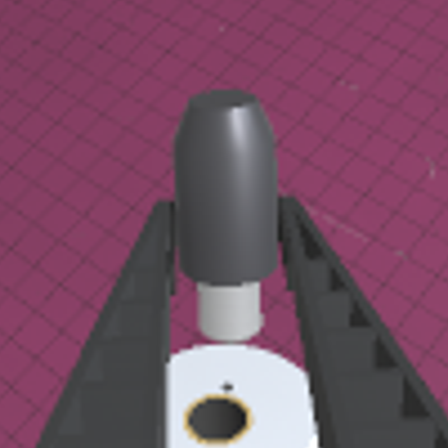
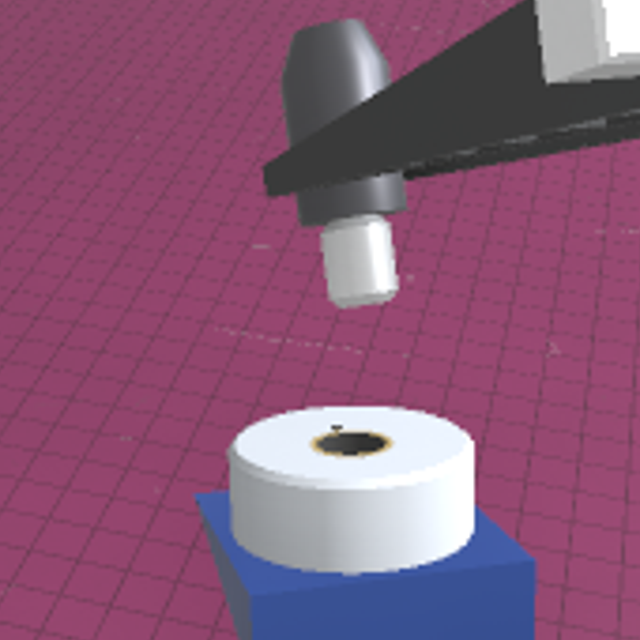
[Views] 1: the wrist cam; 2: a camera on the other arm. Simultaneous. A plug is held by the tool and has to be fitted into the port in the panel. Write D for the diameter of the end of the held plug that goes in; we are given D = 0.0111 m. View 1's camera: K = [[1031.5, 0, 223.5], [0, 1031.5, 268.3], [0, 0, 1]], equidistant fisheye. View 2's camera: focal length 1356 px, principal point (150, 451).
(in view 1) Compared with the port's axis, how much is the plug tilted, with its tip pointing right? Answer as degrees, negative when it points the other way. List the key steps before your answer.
Tip at (230, 333)
30 mm back along its center line: (225, 179)
If it were straight, that would be at (224, 201)
The difference has a component of 3.0 px right
At about 6.02 px/mm, that's 3.0 / 6.02 = 0.5 mm
Its tail end leans asin(0.5 / 30) = 1° that way, so its tip points left
=> -1
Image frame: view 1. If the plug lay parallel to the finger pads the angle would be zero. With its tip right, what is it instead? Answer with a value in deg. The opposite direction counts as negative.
0
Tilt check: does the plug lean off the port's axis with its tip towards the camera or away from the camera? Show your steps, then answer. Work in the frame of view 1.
Tip at (230, 333)
30 mm back along its center line: (225, 179)
If it were straight, that would be at (224, 201)
The difference has a component of 26.8 px away from the camera
At about 3.56 px/mm, that's 26.8 / 3.56 = 7.5 mm
Its tail end leans asin(7.5 / 30) = 14° that way, so its tip points towards the camera
=> towards
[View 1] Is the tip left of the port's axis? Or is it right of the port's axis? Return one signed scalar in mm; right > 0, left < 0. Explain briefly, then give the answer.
Tip at (230, 333), port at (217, 419)
Gap along the axis ≈ 22.9 mm
Pushed straight in, it lands at (234, 416)
Its miss has a component of 17.3 px right
Scale that way ≈ 5.07 px/mm
Offset = 17.3 / 5.07 = 3.4 mm
=> 3.4
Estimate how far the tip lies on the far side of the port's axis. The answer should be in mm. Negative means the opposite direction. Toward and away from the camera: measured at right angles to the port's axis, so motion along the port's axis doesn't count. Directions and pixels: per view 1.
0.6
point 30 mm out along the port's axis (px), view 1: (210, 308)
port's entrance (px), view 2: (351, 443)
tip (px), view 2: (365, 304)
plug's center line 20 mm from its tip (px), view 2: (348, 181)
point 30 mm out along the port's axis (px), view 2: (348, 265)
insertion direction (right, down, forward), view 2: [0.06, 0.94, 0.32]
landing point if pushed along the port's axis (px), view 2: (366, 438)
